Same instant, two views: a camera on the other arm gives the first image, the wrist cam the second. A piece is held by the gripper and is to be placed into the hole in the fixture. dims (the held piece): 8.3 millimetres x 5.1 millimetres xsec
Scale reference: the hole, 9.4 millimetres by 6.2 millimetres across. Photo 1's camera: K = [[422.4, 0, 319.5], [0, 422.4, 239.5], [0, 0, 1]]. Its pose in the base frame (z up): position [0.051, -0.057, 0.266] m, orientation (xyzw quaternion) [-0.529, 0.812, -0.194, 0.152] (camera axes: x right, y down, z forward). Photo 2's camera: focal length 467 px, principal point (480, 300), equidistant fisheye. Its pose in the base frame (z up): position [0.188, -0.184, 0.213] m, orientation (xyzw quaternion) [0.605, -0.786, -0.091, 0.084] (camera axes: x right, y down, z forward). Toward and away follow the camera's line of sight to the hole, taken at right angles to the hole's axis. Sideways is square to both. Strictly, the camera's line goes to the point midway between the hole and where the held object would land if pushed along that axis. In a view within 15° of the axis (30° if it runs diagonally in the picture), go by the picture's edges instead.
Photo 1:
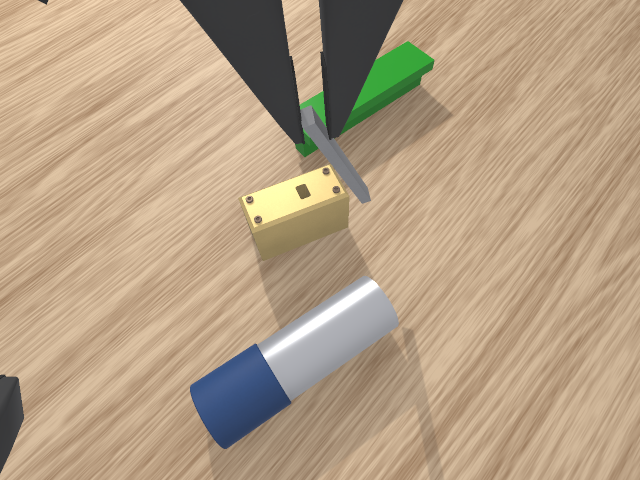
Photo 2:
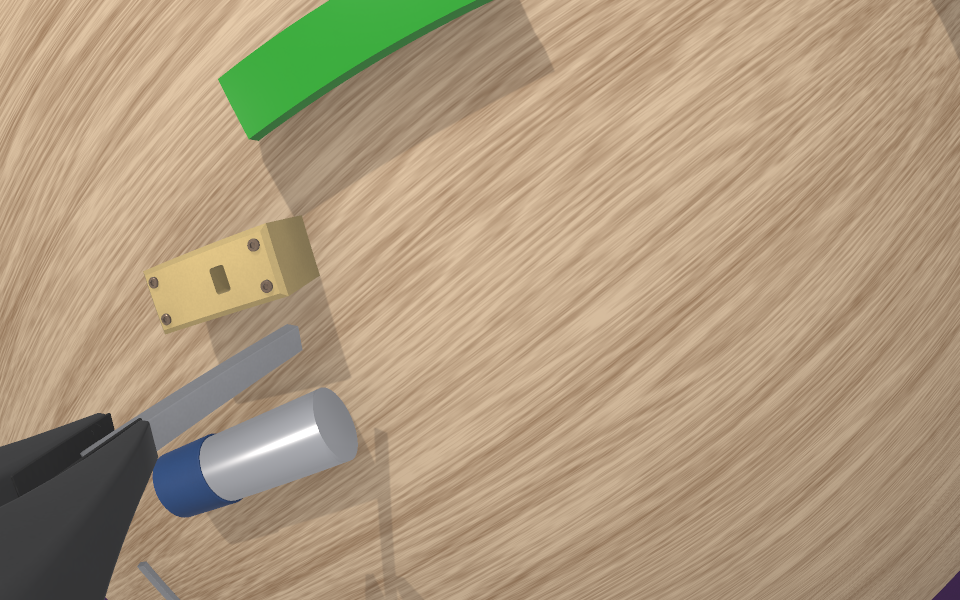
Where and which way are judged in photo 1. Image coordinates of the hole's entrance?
(303, 191)

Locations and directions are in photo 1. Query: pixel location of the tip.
(364, 195)

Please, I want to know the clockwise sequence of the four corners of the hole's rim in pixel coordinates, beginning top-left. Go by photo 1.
(294, 187), (305, 183), (311, 195), (301, 199)

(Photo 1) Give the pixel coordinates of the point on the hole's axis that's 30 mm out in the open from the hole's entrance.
(298, 156)

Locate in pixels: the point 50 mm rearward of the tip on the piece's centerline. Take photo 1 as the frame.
(330, 148)

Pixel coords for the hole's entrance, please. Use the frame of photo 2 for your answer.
(219, 279)

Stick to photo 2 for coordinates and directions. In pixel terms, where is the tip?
(294, 337)

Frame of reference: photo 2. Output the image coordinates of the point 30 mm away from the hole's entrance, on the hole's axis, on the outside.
(170, 301)

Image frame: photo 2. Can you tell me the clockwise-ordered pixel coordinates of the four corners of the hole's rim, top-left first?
(208, 269), (222, 264), (231, 290), (217, 295)

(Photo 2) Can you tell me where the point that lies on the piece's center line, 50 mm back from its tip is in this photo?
(168, 419)

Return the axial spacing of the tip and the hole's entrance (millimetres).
11.2 mm

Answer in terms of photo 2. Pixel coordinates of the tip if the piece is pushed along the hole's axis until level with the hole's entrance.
(306, 326)

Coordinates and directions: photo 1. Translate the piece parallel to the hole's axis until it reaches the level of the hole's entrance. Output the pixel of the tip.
(363, 207)

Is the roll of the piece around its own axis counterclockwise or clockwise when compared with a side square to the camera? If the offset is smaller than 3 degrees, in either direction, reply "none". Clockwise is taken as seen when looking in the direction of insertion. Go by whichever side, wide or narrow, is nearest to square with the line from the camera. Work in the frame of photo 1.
Clockwise

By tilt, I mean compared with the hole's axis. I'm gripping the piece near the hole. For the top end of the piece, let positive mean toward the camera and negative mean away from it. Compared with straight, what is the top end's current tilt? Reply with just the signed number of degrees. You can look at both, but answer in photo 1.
10

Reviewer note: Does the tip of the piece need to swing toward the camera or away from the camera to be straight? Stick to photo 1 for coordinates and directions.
The tip needs to swing 10° toward the camera.

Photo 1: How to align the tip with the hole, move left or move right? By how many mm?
Left, 33.0 mm

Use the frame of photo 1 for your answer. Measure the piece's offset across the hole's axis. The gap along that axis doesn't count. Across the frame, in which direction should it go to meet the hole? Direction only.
left

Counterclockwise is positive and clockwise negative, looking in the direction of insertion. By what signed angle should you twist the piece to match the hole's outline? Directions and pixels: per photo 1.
+15°

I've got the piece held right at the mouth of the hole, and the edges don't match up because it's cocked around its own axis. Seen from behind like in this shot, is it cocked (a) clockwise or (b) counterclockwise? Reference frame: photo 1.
a

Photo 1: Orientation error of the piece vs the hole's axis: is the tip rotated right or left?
Right

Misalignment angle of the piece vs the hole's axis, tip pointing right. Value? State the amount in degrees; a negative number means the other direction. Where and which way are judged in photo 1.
+20

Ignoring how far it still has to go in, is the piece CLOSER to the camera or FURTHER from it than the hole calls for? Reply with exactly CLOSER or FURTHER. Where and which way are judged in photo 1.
CLOSER

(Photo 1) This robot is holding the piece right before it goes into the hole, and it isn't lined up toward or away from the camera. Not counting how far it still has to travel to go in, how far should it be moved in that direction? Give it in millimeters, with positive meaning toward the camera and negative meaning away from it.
-11.6 mm

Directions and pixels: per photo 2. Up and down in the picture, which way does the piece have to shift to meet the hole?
Up

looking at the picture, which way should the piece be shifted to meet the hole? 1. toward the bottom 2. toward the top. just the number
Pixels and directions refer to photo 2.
2
